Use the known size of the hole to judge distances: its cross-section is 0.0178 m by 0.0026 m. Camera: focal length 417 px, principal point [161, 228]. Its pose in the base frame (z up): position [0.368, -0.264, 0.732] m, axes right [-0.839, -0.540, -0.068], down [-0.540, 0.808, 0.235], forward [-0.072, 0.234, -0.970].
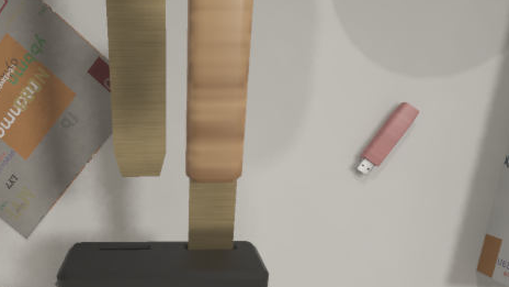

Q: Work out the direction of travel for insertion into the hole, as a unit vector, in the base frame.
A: [-0.53, 0.83, -0.15]

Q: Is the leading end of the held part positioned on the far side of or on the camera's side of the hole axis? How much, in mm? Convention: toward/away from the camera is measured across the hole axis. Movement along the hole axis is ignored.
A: Camera's side, 10 mm

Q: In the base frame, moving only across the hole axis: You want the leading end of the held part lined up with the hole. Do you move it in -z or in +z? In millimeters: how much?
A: -z, 9 mm

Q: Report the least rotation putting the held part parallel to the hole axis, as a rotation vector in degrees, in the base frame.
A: [0, 0, 0]

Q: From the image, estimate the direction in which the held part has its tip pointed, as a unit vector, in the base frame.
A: [-0.53, 0.83, -0.15]

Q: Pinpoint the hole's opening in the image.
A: [123, 247]

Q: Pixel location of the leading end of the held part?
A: [140, 176]

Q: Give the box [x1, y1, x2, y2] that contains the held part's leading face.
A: [121, 175, 159, 177]

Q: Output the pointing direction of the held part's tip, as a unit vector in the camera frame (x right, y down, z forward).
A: [0.01, 0.92, 0.38]

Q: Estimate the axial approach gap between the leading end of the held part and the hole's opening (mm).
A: 29 mm

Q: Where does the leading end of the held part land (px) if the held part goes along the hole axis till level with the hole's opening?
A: [143, 258]

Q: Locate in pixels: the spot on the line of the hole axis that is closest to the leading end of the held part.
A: [119, 169]

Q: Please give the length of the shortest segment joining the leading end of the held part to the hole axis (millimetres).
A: 12 mm
